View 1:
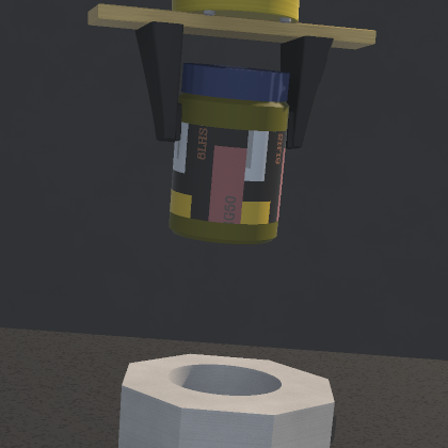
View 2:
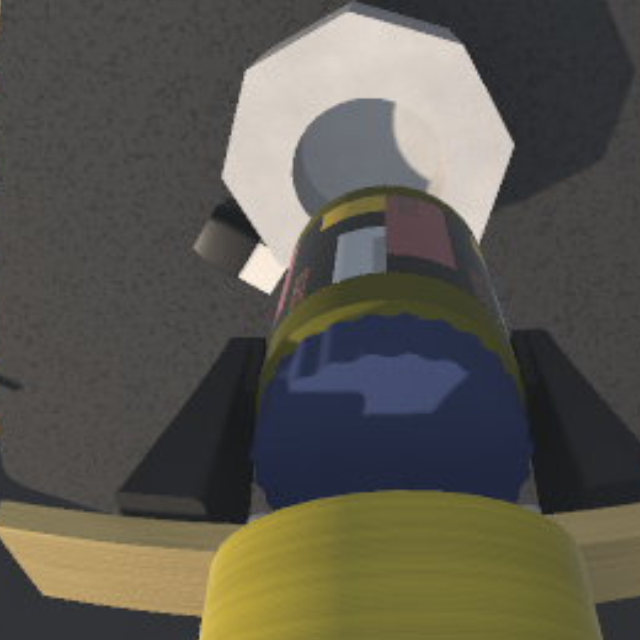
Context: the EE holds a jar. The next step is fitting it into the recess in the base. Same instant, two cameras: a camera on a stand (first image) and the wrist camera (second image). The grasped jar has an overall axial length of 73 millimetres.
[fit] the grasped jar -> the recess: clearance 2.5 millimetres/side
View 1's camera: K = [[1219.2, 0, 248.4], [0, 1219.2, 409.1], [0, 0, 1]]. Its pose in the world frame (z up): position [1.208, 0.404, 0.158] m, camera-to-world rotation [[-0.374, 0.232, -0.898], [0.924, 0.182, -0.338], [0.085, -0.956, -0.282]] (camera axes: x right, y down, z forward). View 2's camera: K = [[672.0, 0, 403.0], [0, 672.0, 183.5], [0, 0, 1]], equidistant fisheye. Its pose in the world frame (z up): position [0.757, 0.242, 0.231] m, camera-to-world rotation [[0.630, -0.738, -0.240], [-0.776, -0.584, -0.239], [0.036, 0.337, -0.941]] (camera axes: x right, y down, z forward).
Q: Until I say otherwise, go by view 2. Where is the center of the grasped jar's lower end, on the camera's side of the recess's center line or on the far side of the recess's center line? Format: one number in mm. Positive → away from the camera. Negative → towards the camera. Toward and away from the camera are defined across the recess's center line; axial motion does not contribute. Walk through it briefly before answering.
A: View 2: leading end at (386, 272), recess at (369, 173)
View 1: leading end at (222, 234), recess at (224, 379)
Let g be the gap along the axis, d the offset away from view 2's camera, and s the offset to the right in view 2
s ≈ 5.3 mm
In view 2 it looks 25.4 mm out along the axis: 0.32 g + 0.95 d - 0.03 s = 25.4
In view 1 it looks 65.4 mm out along the axis: 0.97 g + 0.25 d - 0.07 s = 65.4
Solving: g = 66.7 mm, d = 4.5 mm
Answer: 4.5
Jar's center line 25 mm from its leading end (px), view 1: (227, 179)
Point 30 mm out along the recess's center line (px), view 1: (229, 316)
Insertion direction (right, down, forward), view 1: [-0.08, 0.96, 0.28]
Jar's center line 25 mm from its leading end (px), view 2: (388, 321)
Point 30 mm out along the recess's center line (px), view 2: (368, 205)
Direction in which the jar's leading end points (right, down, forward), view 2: [-0.03, -0.32, 0.95]
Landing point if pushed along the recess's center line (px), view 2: (384, 184)
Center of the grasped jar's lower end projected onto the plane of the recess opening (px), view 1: (211, 376)
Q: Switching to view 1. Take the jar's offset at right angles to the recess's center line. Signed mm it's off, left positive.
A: 6.2 mm
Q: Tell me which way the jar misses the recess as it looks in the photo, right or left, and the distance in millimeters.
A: Left, 6.2 millimeters
